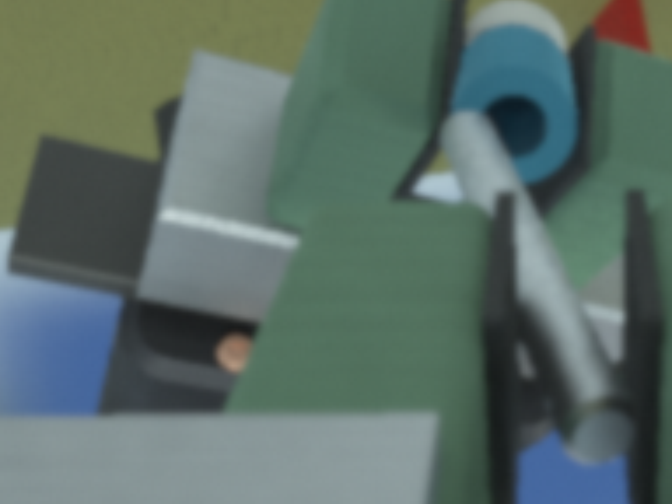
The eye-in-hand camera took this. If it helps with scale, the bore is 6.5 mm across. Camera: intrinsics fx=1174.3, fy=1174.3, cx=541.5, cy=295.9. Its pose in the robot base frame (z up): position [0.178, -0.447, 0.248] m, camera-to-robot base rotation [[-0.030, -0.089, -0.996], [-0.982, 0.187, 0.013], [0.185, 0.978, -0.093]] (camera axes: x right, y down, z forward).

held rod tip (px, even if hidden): [466, 133]
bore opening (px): [513, 126]
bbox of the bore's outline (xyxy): [479, 93, 548, 158]
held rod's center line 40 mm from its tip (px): [570, 364]
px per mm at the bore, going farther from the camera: 10.0
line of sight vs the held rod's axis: 24°
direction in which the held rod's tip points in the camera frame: [-0.22, -0.49, 0.84]
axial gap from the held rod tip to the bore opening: 2.1 mm
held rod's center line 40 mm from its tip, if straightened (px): [444, 365]
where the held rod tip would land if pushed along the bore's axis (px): [466, 125]
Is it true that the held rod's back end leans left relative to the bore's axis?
no
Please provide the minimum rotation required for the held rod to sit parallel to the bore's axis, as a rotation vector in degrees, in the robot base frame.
[-6, 3, 9]
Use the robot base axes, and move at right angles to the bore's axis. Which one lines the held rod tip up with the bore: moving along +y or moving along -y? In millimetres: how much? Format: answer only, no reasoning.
-y, 4.3 mm
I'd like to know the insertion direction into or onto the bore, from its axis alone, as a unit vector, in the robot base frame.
[-0.83, -0.06, -0.56]
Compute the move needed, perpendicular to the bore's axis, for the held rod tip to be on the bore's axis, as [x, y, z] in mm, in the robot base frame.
[-0.3, -4.3, 0.9]
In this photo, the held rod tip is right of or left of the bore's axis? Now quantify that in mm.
left, 4.4 mm
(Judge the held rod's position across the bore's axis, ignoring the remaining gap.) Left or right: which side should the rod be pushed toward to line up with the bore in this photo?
right
